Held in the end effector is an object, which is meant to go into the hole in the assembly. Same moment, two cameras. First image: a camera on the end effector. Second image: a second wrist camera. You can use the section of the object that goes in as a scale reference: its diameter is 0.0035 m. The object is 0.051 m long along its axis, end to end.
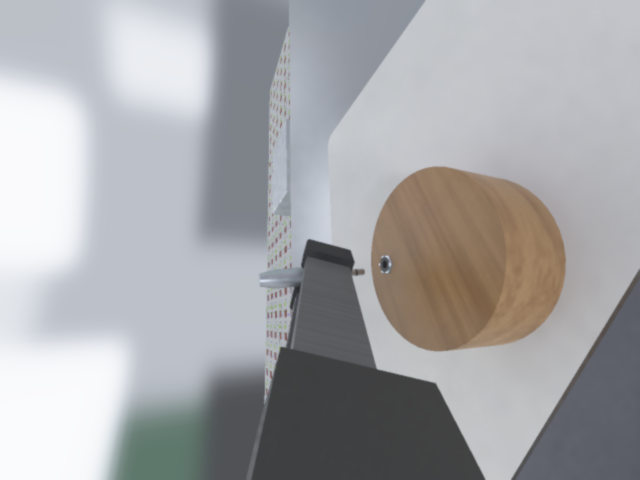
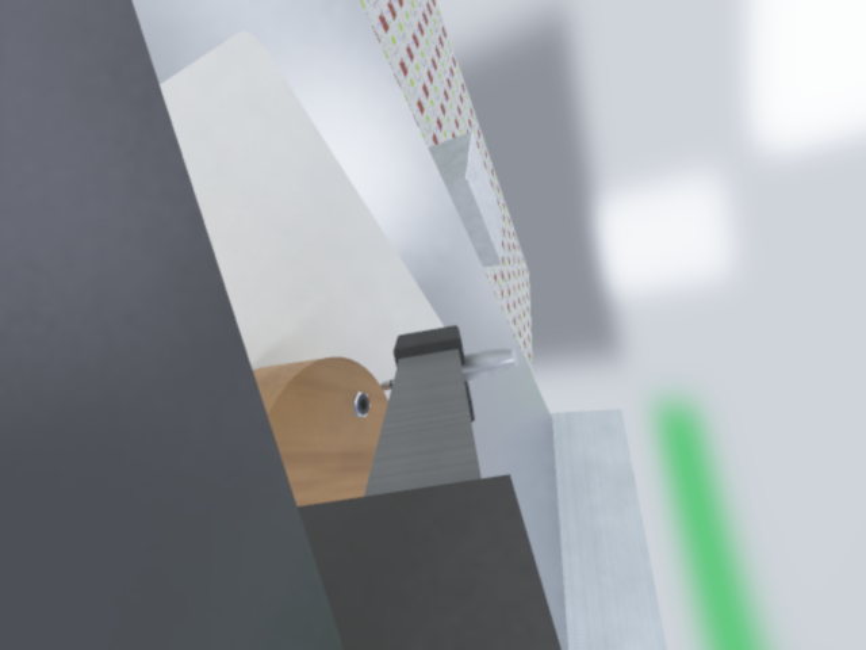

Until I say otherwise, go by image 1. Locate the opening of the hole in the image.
(384, 264)

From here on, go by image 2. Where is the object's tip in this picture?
(382, 386)

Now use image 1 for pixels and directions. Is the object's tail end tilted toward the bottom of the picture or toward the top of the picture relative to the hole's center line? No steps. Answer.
down

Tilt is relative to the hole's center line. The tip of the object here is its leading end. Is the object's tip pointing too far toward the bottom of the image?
No

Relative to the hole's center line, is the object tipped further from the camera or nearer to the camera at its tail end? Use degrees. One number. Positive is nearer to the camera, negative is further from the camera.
-3

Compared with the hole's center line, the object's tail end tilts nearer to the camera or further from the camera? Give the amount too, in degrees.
3° further

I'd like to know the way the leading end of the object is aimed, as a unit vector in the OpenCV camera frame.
[0.94, -0.03, 0.33]

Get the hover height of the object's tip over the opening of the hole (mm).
9.2

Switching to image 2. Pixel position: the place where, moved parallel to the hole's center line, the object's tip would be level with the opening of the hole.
(362, 388)

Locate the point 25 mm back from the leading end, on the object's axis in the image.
(442, 373)

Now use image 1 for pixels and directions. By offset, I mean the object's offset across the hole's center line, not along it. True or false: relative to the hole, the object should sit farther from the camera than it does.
False

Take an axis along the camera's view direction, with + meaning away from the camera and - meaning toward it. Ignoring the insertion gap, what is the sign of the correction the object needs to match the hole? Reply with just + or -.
-

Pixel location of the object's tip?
(363, 271)

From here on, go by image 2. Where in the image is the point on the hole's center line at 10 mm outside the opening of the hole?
(386, 402)

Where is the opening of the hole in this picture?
(363, 404)

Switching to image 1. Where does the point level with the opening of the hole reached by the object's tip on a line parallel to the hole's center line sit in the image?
(379, 272)

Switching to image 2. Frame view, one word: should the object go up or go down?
down

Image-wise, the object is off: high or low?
High

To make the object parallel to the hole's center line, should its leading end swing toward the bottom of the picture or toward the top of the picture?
up
